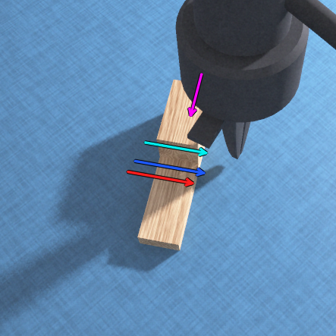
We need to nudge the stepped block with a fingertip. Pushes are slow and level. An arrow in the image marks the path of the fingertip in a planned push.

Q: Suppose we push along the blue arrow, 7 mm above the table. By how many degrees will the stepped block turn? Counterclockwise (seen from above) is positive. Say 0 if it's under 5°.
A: 44
